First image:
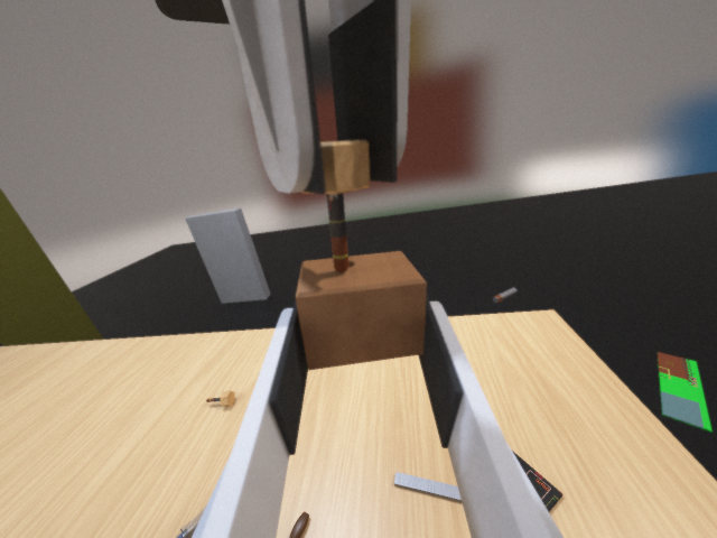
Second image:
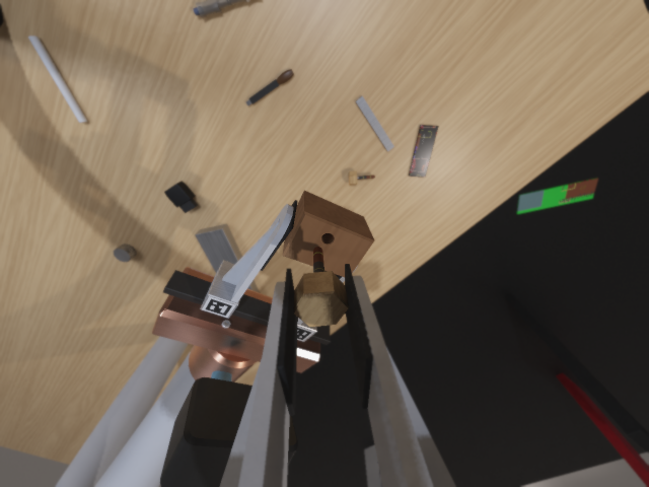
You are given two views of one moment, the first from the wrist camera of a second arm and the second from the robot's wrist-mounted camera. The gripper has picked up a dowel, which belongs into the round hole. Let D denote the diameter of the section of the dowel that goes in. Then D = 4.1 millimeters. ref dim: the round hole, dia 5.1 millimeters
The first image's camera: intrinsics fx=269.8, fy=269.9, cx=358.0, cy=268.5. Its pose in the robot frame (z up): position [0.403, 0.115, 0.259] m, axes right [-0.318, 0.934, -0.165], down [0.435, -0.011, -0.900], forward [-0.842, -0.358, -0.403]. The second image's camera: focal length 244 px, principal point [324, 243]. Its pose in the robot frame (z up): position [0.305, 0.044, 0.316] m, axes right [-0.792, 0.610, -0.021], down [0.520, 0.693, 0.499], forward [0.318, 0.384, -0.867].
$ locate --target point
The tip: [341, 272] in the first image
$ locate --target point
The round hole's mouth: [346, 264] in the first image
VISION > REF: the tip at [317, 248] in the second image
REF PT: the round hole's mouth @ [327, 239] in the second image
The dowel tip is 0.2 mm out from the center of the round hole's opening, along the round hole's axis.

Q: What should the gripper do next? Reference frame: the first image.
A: Tilt the dowel's rear end 3° farther from the camera, pivoting on its tip. Move the dowel 1 mm right and 6 mm farther from the camera. Then push it straight in.
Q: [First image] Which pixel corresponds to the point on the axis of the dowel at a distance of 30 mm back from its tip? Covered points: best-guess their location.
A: [331, 155]
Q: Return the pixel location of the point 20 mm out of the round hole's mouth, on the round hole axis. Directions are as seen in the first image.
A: [339, 195]
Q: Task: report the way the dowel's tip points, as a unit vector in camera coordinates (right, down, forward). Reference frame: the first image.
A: [0.05, 0.90, 0.44]
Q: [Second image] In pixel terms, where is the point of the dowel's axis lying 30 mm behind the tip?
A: [320, 304]
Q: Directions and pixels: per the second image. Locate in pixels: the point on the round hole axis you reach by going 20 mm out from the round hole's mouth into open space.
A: [332, 269]
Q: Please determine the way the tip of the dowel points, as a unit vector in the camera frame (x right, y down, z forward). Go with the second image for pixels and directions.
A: [-0.05, -0.58, 0.82]
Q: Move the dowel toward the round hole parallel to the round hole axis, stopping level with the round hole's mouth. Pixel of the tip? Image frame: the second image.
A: [317, 248]
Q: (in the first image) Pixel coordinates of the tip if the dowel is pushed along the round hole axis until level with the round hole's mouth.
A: [342, 272]
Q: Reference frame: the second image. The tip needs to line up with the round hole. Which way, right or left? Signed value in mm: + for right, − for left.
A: 4
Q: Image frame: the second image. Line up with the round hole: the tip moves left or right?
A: right
